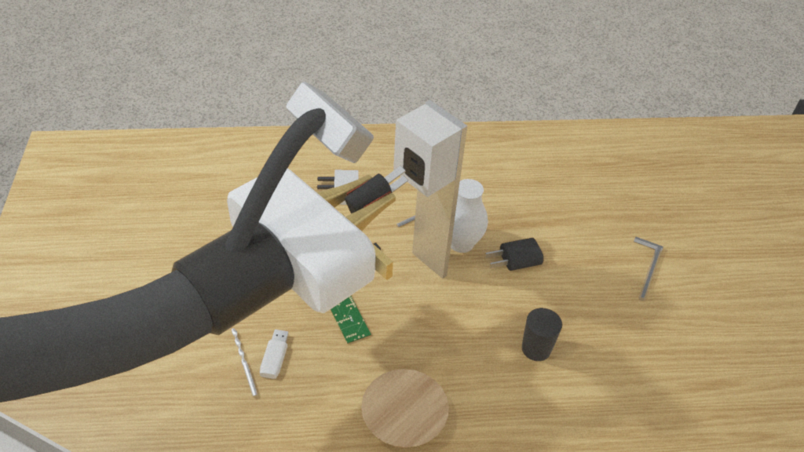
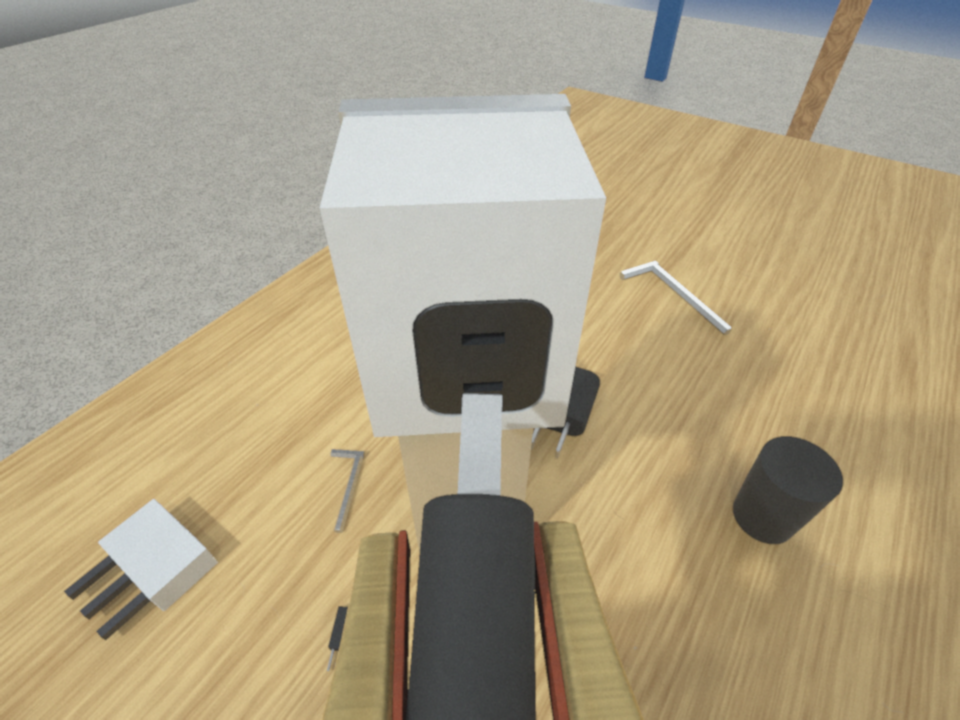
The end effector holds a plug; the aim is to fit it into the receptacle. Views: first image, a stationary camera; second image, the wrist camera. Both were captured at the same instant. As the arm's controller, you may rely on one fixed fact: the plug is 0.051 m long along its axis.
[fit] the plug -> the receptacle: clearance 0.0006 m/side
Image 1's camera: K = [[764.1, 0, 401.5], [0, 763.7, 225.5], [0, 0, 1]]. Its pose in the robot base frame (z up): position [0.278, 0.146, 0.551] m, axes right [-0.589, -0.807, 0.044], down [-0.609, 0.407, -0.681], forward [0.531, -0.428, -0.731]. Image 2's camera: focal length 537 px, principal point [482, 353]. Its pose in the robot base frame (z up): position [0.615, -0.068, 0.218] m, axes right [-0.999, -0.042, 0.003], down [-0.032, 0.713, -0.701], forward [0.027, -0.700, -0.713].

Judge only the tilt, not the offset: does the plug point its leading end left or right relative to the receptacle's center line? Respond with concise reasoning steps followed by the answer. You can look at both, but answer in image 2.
Leading end at [482, 409]
30 mm back along its center line: [475, 599]
If it were straight, that would be at [498, 584]
The difference has a component of 25.7 px left
At about 7.1 px/mm, that's 25.7 / 7.1 = 3.6 mm
Its rear end leans asin(3.6 / 30) = 7° that way, so its leading end points right
Answer: right
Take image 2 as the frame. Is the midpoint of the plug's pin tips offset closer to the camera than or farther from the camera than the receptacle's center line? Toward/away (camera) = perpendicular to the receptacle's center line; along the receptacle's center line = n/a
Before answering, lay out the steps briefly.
Image 2: leading end at [482, 409], receptacle at [483, 364]
Image 1: leading end at [404, 173], receptacle at [413, 166]
Let g be the gap along the axis, d the offset away from image 2's camera, and s the offset to the right in image 2
s ≈ -1.0 mm
In image 2 it looks 7.8 mm out along the axis: 0.73 g + 0.68 d = 7.8
In image 1 it looks 0.6 mm across the axis (down is positive): 0.65 d + 0.76 s = 0.6
Solving: g = 8.7 mm, d = 2.1 mm
Answer: farther
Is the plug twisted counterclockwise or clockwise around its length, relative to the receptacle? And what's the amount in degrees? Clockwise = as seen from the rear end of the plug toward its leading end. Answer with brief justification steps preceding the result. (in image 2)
Across its leading end, its midline runs from [463, 408] to [500, 409]
Matched to the receptacle, that would run from [463, 408] to [500, 409]
So it's rolled about 0°
Answer: 0°
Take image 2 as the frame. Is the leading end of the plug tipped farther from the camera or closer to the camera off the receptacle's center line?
closer
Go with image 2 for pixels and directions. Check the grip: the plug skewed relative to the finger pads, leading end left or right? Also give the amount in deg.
6° right
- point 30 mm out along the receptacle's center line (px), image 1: [385, 184]
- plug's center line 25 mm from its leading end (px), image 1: [379, 191]
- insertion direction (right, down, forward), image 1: [0.73, -0.47, 0.49]
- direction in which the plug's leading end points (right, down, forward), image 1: [0.78, -0.59, 0.21]
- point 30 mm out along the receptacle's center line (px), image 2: [498, 516]
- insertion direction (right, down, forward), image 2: [-0.07, -0.71, 0.70]
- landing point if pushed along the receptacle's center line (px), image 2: [478, 372]
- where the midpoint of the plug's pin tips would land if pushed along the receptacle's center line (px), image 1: [412, 168]
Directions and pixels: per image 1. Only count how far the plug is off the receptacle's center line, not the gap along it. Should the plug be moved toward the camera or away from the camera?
toward the camera
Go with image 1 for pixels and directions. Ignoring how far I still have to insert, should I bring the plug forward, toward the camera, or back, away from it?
I should bring it forward.
